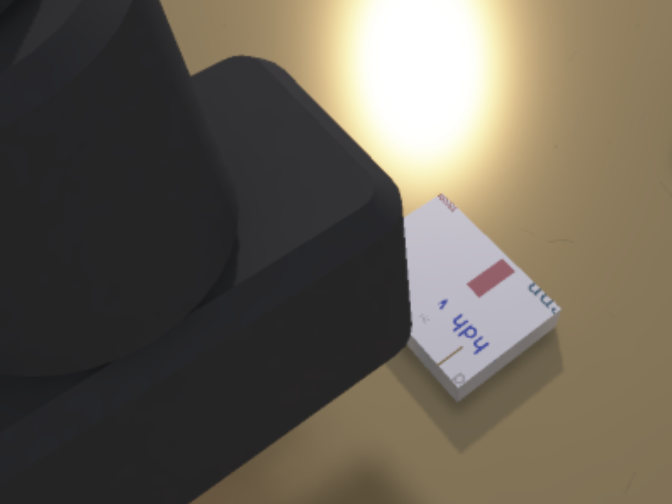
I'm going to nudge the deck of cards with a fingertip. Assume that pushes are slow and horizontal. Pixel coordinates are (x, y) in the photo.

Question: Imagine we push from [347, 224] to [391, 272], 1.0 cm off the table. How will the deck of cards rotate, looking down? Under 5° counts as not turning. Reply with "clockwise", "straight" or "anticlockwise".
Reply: anticlockwise
